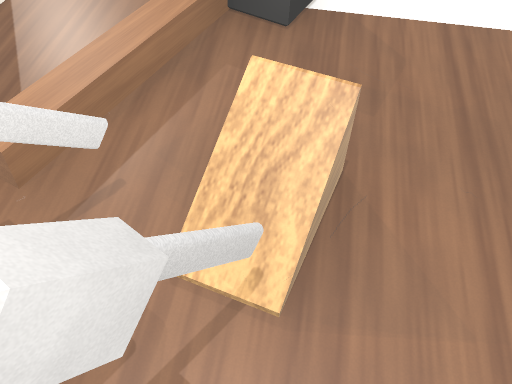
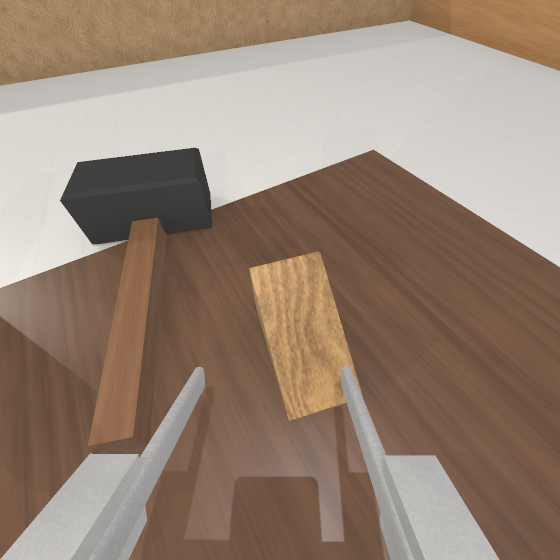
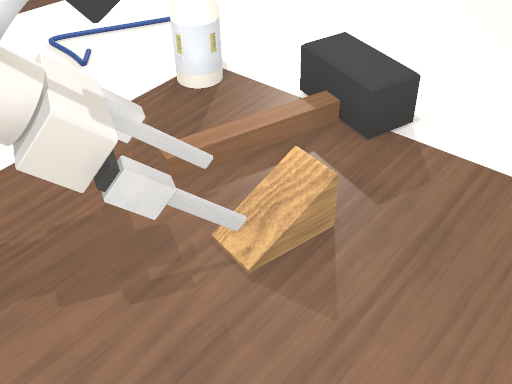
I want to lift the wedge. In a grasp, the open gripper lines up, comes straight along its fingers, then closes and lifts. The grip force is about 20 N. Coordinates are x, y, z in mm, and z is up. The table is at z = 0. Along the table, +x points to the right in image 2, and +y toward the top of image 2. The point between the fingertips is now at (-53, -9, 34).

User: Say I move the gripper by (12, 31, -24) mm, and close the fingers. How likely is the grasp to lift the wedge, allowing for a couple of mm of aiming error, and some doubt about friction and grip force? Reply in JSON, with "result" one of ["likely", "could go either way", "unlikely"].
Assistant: {"result": "could go either way"}

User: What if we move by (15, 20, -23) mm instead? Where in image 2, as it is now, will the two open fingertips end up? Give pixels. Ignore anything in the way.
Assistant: (242, 359) and (356, 358)

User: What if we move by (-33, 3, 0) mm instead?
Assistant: (145, 371) and (277, 370)
